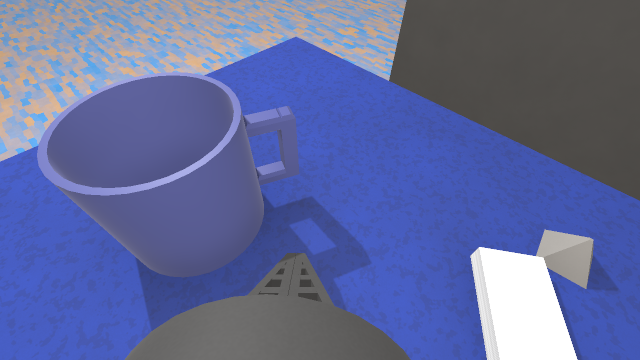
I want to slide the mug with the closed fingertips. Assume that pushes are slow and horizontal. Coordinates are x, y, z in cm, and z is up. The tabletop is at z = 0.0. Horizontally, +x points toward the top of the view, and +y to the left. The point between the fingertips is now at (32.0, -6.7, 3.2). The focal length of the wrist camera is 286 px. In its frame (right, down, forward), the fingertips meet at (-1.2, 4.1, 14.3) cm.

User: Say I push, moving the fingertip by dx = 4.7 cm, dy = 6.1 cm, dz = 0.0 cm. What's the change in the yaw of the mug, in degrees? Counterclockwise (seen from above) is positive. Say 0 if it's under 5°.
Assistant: 0

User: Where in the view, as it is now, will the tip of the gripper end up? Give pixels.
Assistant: (199, 187)

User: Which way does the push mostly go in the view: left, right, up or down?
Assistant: left

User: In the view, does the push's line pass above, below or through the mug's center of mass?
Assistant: Through it
